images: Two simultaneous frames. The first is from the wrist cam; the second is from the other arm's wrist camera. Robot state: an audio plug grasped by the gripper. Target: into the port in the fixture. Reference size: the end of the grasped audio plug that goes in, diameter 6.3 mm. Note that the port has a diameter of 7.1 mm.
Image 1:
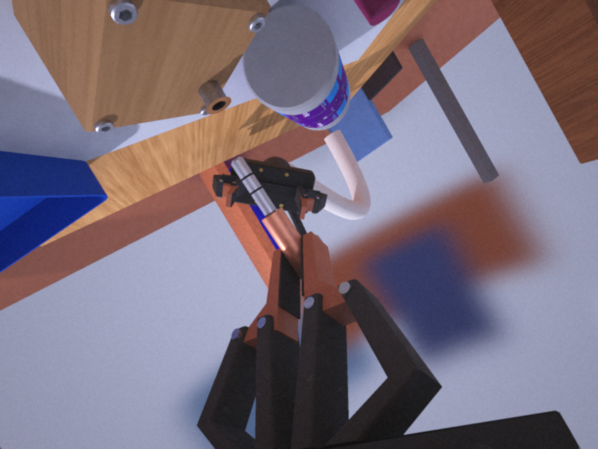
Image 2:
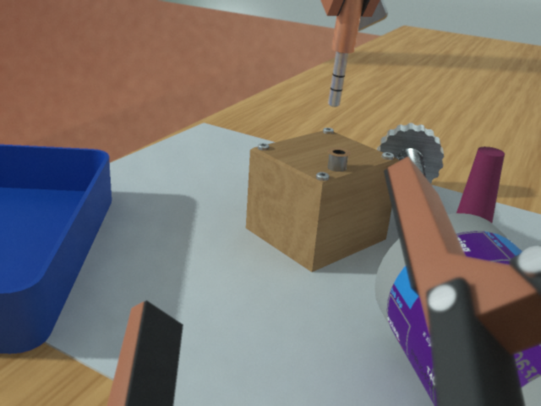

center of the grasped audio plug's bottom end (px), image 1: (235, 159)
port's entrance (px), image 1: (218, 105)
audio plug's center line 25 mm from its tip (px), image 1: (265, 205)
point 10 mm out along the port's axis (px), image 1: (230, 124)
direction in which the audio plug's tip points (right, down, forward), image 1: [-0.54, -0.83, -0.12]
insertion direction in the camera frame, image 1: [-0.51, -0.86, -0.04]
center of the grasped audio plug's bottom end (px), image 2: (333, 105)
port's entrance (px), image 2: (339, 152)
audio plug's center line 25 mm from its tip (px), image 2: (341, 59)
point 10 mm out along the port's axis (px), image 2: (341, 134)
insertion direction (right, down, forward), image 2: [-0.07, 0.89, 0.45]
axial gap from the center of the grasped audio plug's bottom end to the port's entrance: 25.4 mm
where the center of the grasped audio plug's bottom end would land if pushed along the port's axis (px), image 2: (328, 150)
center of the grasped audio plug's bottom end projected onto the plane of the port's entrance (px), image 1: (207, 111)
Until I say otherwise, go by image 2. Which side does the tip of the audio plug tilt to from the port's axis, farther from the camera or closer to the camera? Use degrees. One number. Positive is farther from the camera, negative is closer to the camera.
4.9
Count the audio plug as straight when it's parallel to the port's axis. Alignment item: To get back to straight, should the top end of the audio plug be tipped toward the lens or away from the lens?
The top end should be tipped 4.9° away from the lens.
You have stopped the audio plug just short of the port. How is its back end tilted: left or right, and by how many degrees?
Right, 2.4°
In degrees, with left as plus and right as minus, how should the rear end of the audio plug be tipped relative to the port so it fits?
+2.4°
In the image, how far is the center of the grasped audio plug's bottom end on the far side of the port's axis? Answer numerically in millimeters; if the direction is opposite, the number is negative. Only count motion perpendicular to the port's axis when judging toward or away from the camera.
0.8
